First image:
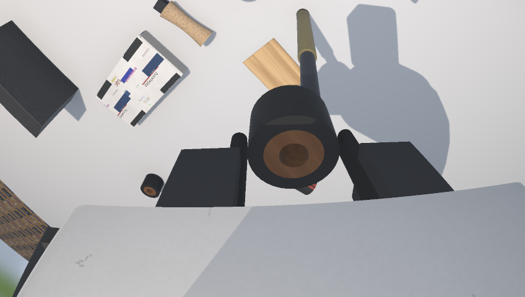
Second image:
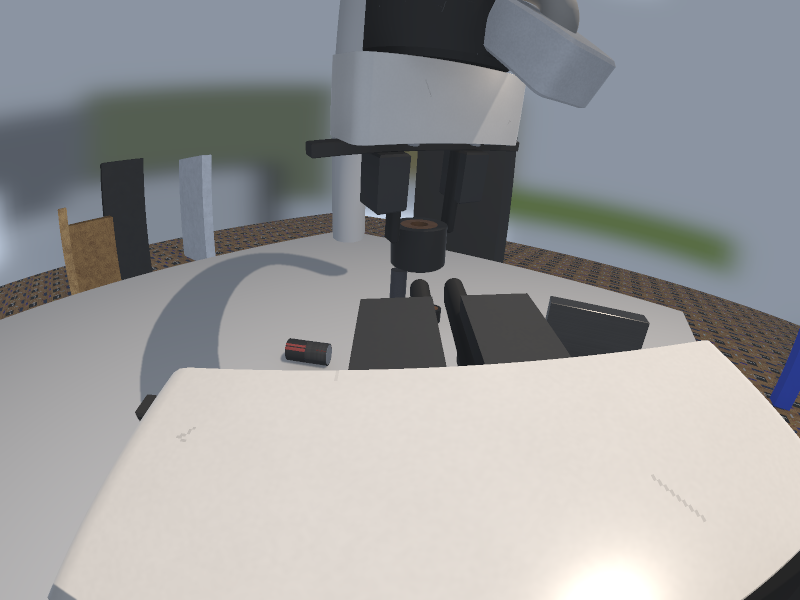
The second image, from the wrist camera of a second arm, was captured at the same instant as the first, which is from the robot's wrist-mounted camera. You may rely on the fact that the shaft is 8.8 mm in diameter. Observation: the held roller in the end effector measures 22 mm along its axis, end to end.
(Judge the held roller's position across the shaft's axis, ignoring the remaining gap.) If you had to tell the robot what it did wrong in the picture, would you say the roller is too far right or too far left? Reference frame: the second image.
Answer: I'd say it's too far right.

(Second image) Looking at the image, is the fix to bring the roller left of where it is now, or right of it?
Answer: The fix is to bring it left.

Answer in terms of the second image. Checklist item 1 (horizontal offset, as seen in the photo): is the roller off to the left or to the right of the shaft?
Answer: Right

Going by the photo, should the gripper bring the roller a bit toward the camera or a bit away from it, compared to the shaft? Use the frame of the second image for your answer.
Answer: A bit toward the camera, 2 mm.

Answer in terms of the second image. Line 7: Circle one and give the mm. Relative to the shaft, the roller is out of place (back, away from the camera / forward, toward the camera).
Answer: Back, away from the camera, 2 mm

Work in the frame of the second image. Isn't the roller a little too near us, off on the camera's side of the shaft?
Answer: No

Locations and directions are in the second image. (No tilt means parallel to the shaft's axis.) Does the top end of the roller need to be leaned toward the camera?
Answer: No

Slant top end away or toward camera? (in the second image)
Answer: away

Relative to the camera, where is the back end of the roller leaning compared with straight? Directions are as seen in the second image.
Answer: Toward the camera

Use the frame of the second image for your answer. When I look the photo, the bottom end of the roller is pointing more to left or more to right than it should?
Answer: right

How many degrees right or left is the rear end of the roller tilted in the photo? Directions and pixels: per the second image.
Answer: 2° left.
